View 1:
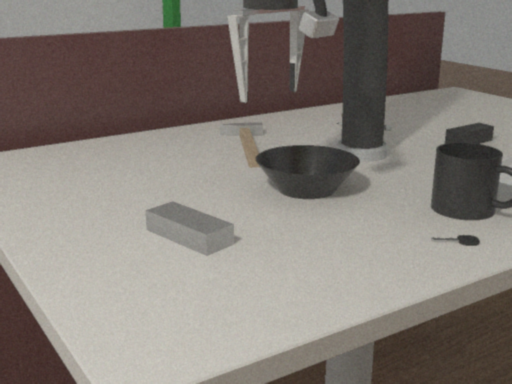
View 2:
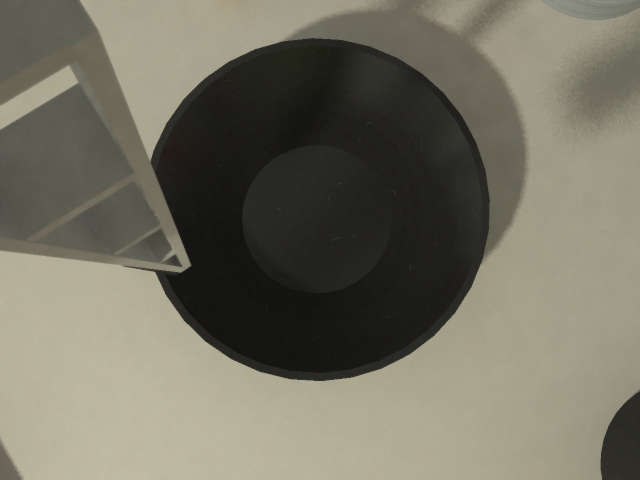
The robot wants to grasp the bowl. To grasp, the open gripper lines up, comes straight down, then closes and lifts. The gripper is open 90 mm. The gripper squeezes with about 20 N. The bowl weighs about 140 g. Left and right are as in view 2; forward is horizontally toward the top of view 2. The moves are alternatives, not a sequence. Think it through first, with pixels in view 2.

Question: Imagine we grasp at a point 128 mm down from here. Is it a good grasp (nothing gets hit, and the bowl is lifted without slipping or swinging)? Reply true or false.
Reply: Open fingertips: (72, 385) and (238, 279)
Their height above the table: 28 mm
Way in: clear.
The fingers overlap it by 19 mm from their tips.
Width at the pads: 17 mm
Once gripped, the pads press on it about 25° from head-on.
Weight: about 140 g
Center of mass: (316, 213), 68 mm horizontally from the middle of where it's gripped
That's more twist than the pads can resist.
Answer: false

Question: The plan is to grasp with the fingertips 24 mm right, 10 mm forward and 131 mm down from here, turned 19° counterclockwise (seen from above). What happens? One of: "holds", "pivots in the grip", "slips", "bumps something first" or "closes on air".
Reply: Open fingertips: (148, 386) and (267, 235)
Their height above the table: 25 mm
Way in: clear.
The fingers overlap it by 23 mm from their tips.
Width at the pads: 22 mm
Once gripped, the pads press on it about 20° from head-on.
Weight: about 140 g
Center of mass: (316, 213), 67 mm horizontally from the middle of where it's gripped
That's more twist than the pads can resist.
Answer: pivots in the grip
